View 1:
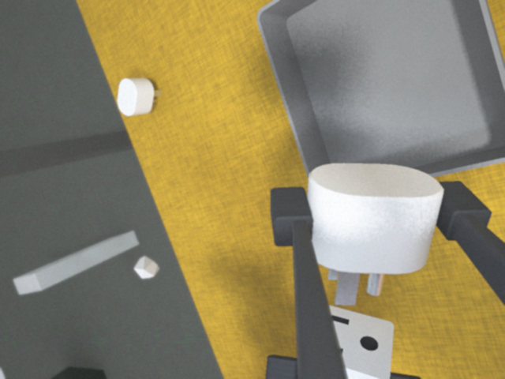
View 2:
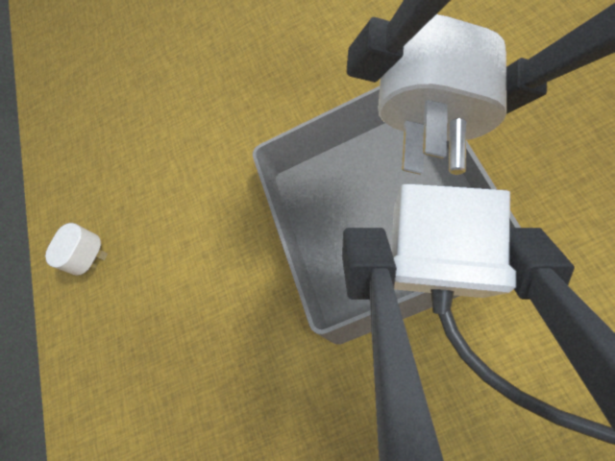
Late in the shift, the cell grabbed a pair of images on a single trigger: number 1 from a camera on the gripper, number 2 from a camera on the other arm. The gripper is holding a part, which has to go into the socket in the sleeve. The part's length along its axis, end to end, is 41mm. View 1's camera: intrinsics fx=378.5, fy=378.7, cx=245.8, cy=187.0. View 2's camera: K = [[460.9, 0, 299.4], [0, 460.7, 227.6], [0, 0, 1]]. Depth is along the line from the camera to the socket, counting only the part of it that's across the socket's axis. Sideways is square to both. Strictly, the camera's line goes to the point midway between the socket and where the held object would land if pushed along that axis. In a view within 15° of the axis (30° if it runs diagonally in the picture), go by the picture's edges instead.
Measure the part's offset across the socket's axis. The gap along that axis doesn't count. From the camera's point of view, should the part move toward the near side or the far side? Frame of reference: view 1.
Toward the near side.
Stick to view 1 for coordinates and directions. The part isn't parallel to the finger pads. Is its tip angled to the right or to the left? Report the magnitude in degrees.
left, 3°
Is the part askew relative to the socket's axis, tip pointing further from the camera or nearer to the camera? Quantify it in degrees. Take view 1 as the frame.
nearer, 5°
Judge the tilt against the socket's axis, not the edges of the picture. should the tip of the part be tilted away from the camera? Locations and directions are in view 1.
yes
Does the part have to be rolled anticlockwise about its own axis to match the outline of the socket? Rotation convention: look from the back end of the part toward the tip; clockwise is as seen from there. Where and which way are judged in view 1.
no
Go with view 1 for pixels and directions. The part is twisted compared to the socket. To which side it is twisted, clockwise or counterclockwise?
Counterclockwise
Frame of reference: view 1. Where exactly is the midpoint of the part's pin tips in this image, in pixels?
(355, 291)
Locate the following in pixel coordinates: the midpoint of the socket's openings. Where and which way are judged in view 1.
(350, 337)
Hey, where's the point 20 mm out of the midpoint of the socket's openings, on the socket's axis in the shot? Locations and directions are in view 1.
(358, 292)
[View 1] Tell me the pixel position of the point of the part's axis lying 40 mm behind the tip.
(373, 180)
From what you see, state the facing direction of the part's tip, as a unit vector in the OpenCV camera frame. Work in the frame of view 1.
[-0.01, 0.92, 0.40]
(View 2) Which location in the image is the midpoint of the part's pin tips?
(438, 168)
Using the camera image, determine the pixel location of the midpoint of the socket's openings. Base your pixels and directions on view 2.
(446, 199)
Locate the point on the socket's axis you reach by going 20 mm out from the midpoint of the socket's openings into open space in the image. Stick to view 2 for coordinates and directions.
(449, 129)
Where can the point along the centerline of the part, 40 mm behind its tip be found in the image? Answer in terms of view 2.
(442, 50)
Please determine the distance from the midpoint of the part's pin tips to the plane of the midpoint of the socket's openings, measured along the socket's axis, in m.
0.0119 m
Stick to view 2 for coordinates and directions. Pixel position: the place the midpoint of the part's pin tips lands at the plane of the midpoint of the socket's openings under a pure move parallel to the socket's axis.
(436, 207)
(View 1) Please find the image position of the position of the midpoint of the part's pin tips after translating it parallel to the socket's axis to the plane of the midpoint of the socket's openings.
(351, 317)
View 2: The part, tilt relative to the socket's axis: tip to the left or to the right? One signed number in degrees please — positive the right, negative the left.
1
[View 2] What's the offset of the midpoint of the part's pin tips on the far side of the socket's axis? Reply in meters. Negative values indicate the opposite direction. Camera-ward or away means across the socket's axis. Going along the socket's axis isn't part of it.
0.0087
